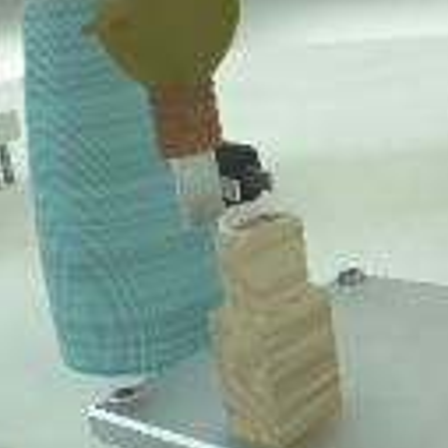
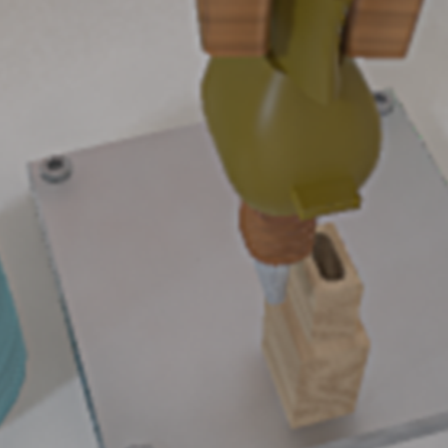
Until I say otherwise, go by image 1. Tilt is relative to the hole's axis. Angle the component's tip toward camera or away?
toward
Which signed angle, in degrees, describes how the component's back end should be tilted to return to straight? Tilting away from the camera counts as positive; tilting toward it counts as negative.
+3°
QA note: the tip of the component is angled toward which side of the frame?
Right
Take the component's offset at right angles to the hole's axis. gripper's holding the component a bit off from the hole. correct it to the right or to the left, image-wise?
to the right
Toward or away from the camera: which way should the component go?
Toward the camera
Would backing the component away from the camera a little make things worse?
Yes
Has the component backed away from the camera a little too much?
Yes
